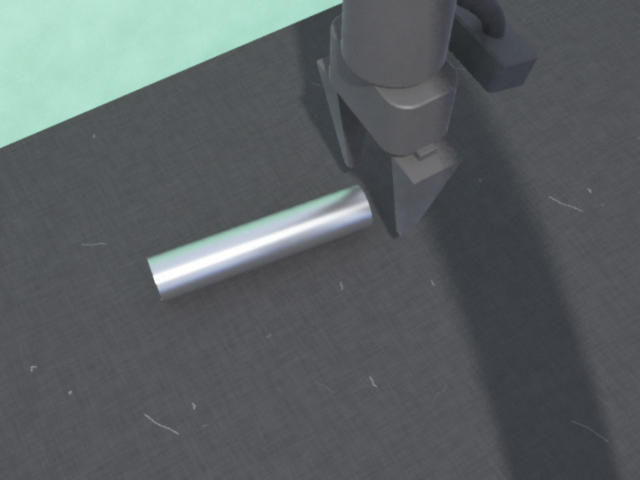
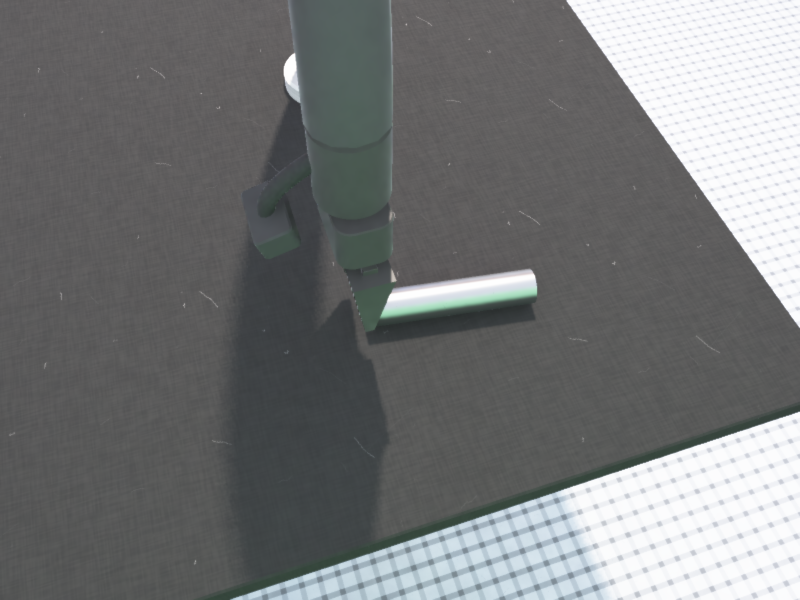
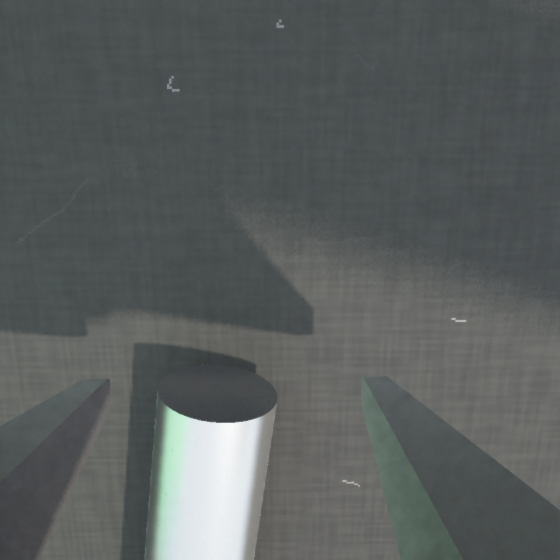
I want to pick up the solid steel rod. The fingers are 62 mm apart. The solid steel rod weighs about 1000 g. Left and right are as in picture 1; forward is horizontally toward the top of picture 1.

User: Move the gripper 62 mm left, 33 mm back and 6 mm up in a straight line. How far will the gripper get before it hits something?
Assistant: All the way
